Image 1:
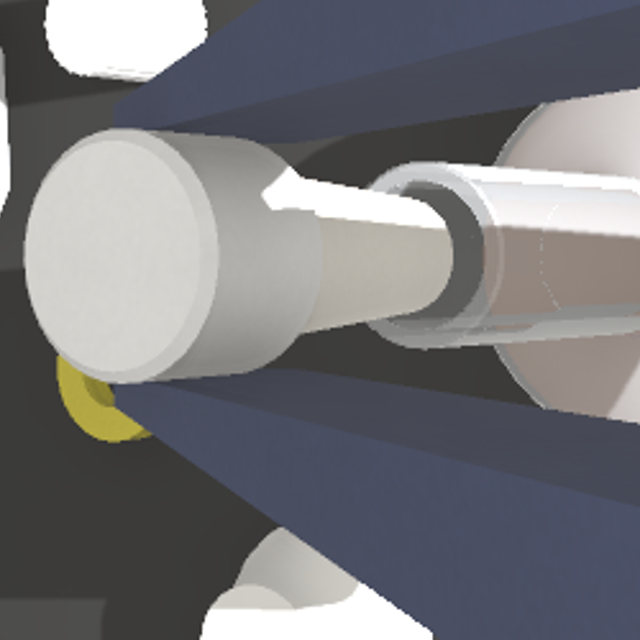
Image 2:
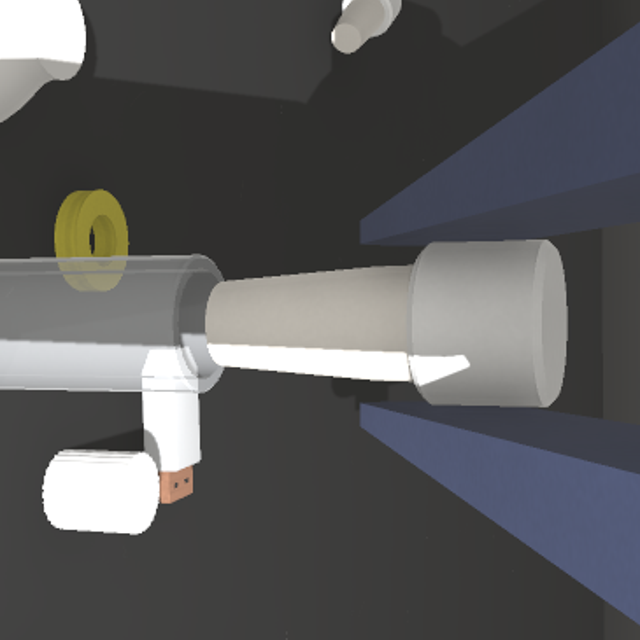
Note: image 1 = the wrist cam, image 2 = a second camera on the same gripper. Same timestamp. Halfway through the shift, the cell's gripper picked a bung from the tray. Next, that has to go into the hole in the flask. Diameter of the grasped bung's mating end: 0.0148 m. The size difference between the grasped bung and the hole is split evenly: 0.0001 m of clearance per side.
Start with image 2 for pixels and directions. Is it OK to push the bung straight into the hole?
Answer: Yes. It's lined up and straight, so slide it straight in.
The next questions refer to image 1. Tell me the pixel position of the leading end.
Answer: [402, 255]
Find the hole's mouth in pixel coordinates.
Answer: [418, 255]
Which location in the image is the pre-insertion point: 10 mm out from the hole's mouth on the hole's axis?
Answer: [364, 255]
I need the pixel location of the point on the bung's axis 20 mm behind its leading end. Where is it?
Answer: [286, 255]
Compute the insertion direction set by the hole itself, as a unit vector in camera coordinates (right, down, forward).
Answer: [0.66, 0.00, 0.75]
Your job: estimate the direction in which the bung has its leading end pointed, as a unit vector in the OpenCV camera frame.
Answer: [0.67, 0.00, 0.75]
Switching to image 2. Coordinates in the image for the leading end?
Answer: [223, 323]
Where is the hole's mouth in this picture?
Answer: [203, 323]
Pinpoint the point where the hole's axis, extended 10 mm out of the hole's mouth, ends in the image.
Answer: [271, 323]
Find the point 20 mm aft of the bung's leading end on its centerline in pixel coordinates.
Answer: [363, 323]
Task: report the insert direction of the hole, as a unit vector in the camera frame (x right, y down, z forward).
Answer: [-0.94, 0.00, 0.34]
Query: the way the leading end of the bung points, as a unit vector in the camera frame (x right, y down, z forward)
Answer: [-0.94, 0.00, 0.34]
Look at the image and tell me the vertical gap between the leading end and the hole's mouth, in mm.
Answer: 3
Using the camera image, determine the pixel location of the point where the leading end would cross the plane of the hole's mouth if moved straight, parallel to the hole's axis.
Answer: [203, 323]
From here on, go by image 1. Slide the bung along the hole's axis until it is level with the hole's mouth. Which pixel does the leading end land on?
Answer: [417, 255]
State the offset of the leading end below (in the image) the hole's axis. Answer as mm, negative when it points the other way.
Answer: 0
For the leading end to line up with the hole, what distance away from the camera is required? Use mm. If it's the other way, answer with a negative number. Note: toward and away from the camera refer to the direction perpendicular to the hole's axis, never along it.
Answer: 0
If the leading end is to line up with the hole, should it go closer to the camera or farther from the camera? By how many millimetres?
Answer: 0 mm
